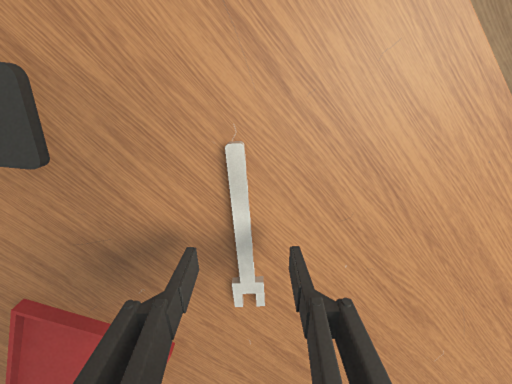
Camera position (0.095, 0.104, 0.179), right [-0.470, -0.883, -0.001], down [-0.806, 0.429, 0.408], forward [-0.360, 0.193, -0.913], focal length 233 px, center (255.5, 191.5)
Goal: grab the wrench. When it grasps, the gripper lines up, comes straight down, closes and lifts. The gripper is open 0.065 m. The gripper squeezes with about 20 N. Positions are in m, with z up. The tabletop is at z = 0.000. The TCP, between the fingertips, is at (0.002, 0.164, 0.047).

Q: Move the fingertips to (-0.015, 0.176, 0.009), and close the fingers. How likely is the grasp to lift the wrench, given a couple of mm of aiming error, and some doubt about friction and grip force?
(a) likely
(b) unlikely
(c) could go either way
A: c
